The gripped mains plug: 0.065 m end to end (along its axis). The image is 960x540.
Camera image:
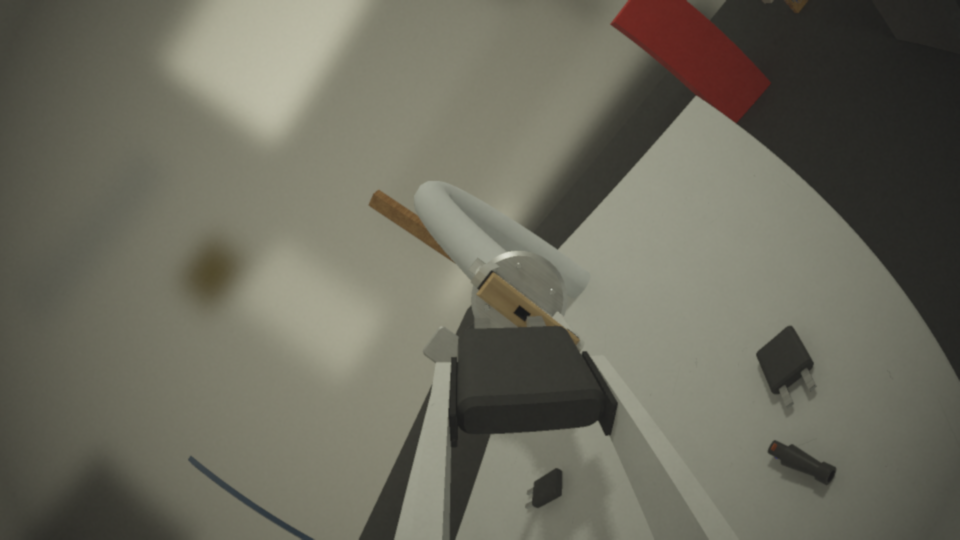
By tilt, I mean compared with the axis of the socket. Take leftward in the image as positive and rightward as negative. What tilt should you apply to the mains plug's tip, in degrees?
-6°
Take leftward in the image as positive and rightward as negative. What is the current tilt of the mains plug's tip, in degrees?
6°
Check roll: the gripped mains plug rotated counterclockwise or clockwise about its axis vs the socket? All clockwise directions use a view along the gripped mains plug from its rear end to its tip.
counterclockwise
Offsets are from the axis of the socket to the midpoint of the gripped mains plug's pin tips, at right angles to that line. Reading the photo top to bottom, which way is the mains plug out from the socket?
Toward the top
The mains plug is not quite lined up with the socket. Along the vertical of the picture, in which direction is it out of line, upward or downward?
Upward
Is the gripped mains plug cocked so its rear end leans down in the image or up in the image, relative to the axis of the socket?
down
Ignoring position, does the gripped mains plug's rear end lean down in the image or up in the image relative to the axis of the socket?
down
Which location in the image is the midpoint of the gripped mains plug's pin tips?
(508, 321)
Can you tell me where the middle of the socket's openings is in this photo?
(540, 327)
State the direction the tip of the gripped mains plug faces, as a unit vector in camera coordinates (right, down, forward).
[-0.04, -0.29, 0.96]
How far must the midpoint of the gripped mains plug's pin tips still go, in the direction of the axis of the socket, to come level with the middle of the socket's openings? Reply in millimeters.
Unclear from nearly end-on: about 18 to 37 mm. A side view would help.
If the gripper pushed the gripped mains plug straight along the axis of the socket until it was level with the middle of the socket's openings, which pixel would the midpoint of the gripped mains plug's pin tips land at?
(507, 315)
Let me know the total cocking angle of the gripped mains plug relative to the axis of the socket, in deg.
19
